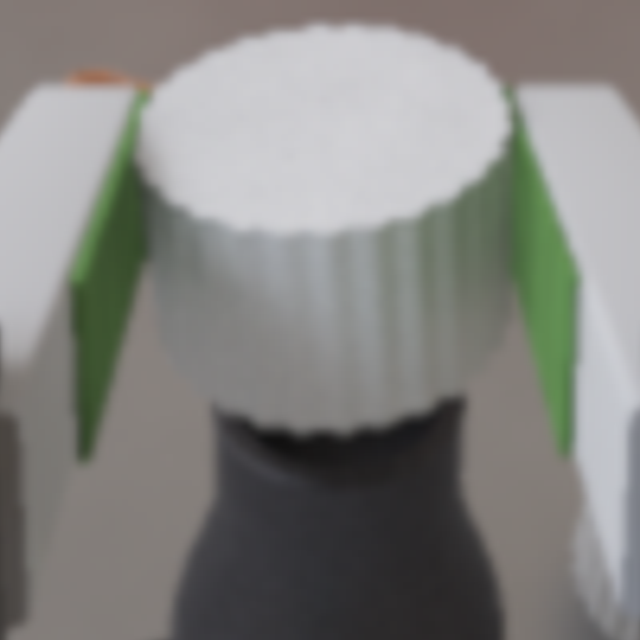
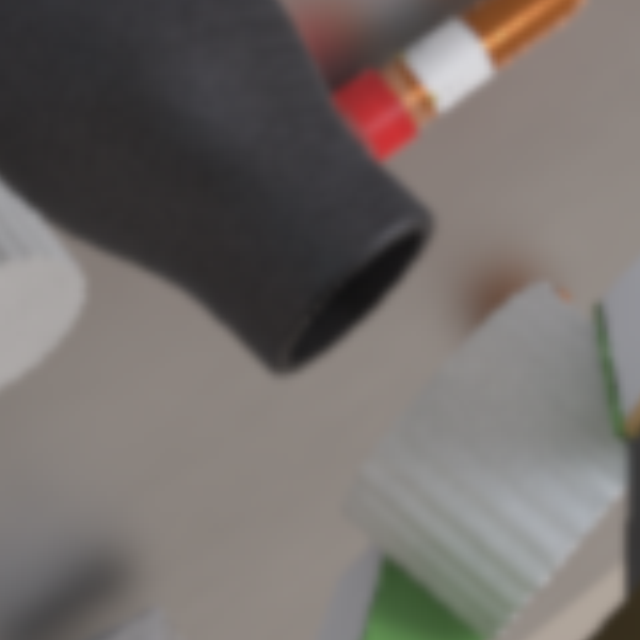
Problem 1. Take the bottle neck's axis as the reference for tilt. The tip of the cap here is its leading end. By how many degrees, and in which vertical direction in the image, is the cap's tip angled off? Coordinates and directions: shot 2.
4° down
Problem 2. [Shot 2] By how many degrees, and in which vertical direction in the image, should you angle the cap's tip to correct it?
4° up
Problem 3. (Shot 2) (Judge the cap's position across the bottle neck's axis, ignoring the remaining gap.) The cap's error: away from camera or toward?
Toward the camera.
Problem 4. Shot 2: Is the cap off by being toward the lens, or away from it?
Toward the lens, 5.1 mm.
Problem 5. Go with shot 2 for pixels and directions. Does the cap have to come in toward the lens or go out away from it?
out
